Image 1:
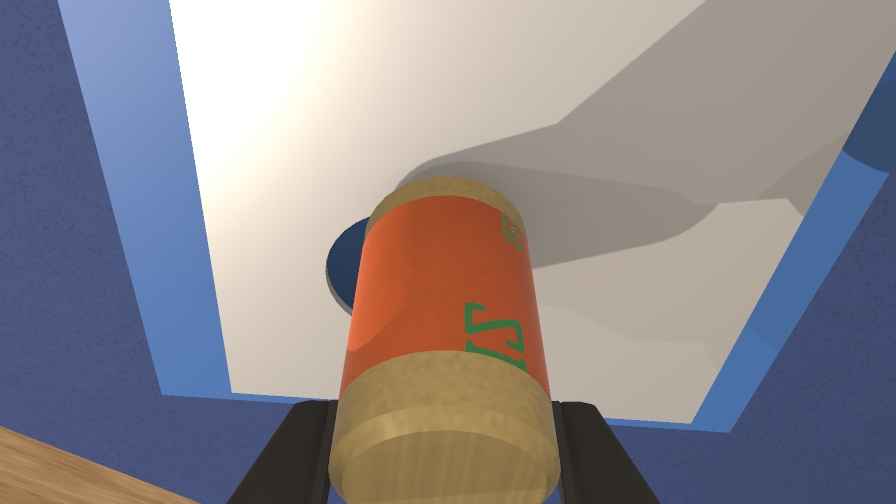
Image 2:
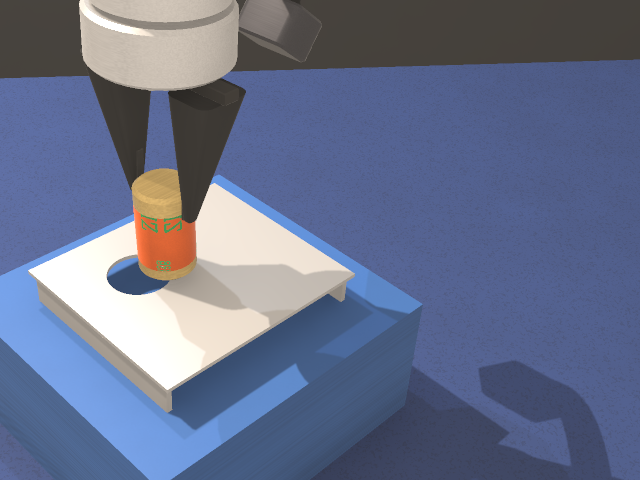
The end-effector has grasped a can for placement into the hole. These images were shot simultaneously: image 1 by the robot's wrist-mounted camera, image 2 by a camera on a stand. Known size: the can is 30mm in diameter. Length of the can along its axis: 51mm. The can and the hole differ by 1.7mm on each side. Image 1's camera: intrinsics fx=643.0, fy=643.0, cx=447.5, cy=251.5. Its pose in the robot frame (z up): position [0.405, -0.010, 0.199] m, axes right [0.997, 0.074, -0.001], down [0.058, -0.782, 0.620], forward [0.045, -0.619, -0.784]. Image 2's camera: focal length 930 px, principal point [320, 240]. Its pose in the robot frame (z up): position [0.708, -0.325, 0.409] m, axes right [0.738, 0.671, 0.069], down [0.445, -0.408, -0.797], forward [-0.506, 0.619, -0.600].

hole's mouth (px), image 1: [407, 277]
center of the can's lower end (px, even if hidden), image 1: [445, 237]
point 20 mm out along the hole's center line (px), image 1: [401, 349]
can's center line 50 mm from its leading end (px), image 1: [444, 480]
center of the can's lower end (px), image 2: [168, 264]
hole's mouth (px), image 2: [139, 274]
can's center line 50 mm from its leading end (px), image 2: [162, 185]
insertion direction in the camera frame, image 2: [-0.07, 0.80, 0.60]
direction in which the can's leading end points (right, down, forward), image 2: [-0.05, 0.78, 0.62]
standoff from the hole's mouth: 3.4 mm
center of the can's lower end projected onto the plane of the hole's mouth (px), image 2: [168, 269]
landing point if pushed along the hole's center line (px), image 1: [445, 226]

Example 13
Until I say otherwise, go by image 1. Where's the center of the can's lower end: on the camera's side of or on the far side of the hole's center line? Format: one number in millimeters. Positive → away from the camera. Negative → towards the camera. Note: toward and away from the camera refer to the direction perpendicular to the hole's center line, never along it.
-13.3

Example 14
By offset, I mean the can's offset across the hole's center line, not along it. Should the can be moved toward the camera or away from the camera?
away from the camera

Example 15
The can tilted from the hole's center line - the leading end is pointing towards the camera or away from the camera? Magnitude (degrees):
towards, 2°

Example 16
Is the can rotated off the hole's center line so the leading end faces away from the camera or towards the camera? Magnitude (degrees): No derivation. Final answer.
towards, 2°

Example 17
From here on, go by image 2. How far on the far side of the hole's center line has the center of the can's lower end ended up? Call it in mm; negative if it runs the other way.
+2.8

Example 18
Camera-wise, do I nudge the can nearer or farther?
nearer

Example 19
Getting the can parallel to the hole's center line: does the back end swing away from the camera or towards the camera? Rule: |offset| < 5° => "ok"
ok

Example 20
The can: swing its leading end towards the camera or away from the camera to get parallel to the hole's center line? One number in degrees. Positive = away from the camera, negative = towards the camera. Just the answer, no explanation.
-1

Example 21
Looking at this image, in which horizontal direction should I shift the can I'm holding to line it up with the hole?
To the left.
